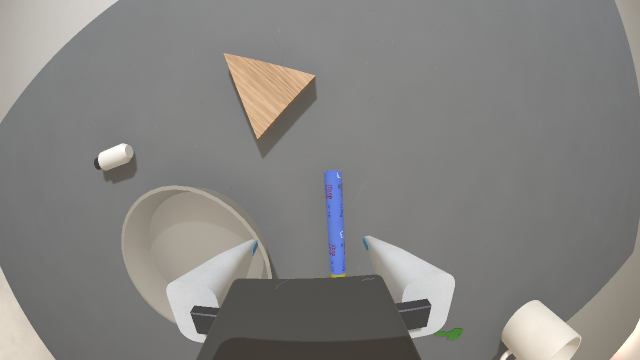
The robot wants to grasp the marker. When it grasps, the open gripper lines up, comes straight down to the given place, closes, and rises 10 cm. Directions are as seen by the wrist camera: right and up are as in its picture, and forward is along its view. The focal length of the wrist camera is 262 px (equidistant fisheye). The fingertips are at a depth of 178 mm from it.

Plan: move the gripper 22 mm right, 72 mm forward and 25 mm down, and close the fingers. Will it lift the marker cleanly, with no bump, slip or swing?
Yes

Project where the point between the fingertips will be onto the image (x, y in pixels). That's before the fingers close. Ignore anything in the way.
[335, 249]

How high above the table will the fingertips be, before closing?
4 mm
